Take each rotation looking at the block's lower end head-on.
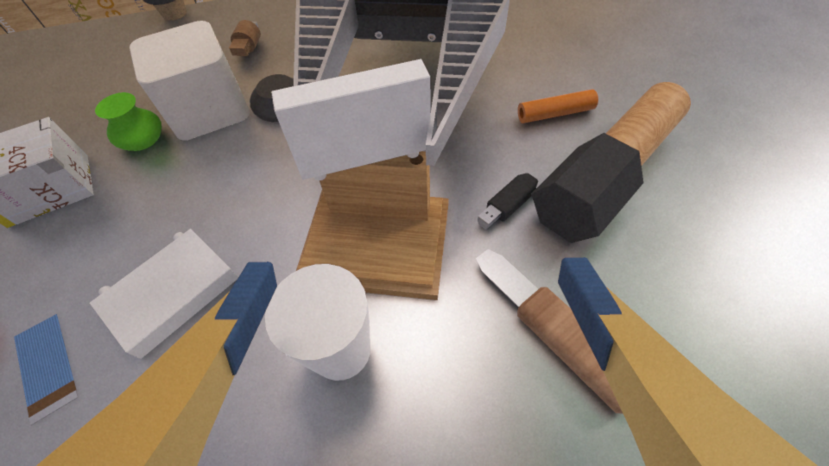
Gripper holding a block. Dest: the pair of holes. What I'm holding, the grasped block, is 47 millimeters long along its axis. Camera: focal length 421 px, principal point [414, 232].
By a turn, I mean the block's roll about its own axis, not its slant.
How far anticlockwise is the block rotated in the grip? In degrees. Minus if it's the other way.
-24

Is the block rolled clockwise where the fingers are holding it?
yes
